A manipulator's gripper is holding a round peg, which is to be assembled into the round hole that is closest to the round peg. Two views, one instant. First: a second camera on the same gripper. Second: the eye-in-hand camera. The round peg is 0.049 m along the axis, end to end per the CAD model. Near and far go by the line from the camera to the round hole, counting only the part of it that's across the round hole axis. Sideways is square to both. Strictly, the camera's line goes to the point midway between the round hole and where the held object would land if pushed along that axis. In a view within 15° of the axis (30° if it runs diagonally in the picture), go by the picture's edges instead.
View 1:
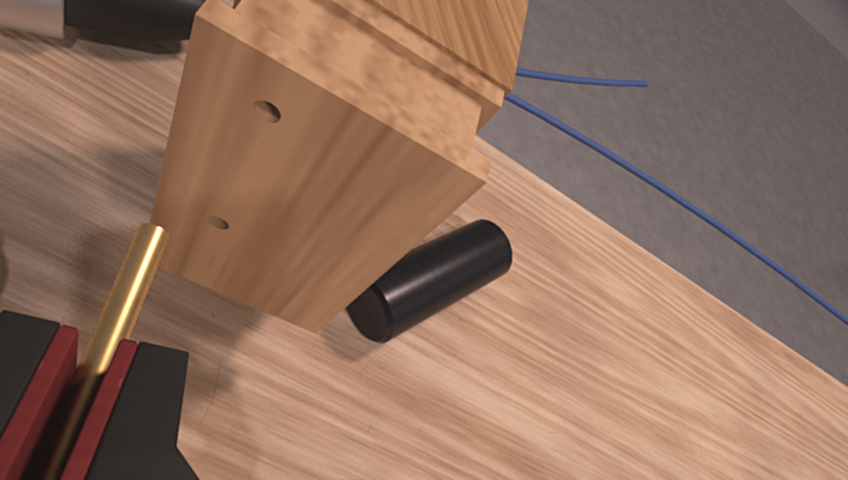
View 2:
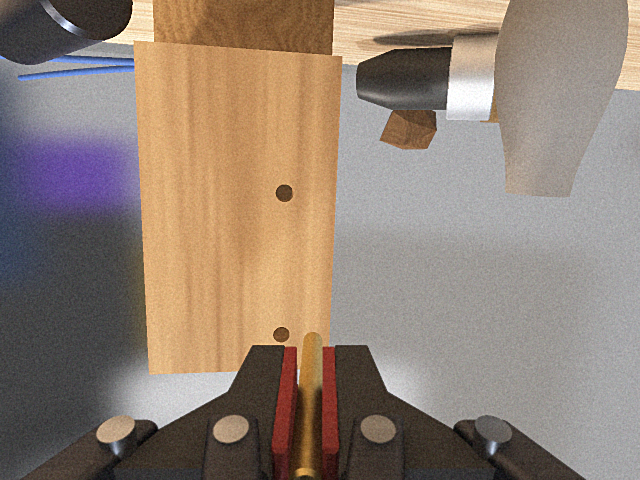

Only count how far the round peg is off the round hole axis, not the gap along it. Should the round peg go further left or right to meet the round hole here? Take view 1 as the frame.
right
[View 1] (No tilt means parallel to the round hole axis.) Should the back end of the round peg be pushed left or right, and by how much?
Left, 8°
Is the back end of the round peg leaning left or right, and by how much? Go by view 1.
Right, 8°
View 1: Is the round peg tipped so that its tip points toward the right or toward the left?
Its tip points toward the left.
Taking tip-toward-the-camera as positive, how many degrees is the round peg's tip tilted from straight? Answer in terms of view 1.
2 degrees
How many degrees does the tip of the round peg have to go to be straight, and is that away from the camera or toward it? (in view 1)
2°, away from the camera
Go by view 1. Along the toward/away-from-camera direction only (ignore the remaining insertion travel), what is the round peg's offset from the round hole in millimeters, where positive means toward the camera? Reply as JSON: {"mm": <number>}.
{"mm": -10.5}
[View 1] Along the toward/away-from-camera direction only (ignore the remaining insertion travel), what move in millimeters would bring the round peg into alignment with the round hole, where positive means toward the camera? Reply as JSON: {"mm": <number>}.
{"mm": 10.5}
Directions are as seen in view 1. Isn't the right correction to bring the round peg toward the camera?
Yes
